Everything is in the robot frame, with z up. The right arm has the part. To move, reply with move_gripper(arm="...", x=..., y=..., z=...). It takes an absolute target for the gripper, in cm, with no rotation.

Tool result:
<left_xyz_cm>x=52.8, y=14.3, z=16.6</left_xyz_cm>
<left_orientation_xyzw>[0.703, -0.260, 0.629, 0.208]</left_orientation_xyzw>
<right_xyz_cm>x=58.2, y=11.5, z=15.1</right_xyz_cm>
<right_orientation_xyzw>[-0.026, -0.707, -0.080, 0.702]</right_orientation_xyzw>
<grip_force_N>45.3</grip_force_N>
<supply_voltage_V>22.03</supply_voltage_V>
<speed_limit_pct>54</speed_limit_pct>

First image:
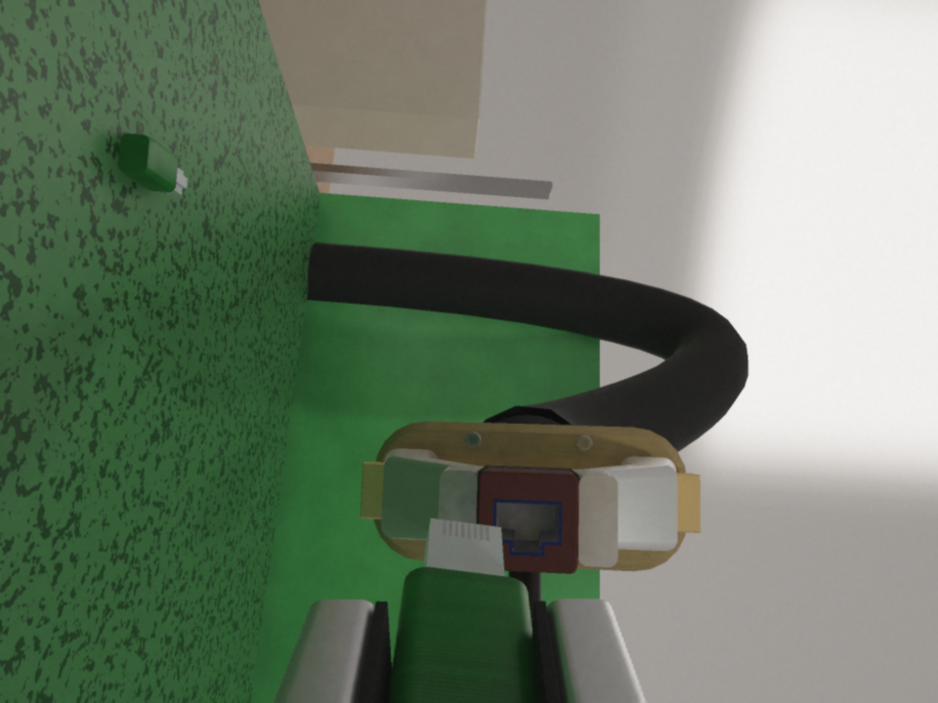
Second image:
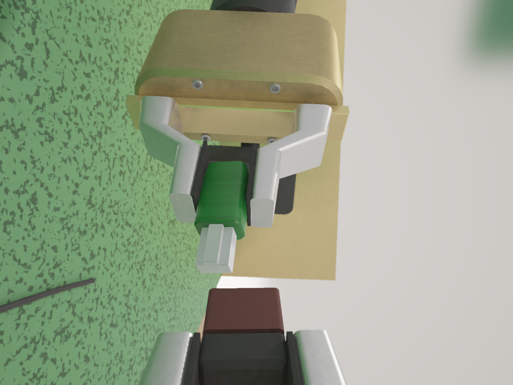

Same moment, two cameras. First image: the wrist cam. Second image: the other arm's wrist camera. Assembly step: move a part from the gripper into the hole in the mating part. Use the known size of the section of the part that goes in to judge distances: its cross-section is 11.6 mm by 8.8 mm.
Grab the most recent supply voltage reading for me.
22.03 V
